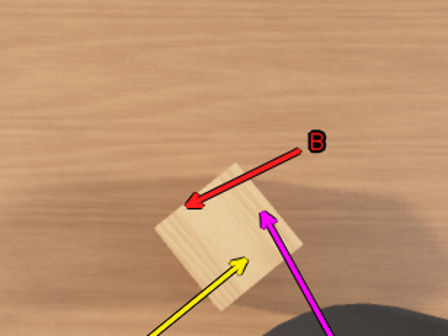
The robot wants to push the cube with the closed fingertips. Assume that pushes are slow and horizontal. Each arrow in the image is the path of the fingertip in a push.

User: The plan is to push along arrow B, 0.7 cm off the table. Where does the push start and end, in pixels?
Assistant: From (298, 151) to (188, 205)

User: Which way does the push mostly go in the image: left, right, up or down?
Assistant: left

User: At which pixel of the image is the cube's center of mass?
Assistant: (223, 236)

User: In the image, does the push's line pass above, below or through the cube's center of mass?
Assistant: Above it

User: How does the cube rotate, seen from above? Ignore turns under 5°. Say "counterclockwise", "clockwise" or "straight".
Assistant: counterclockwise
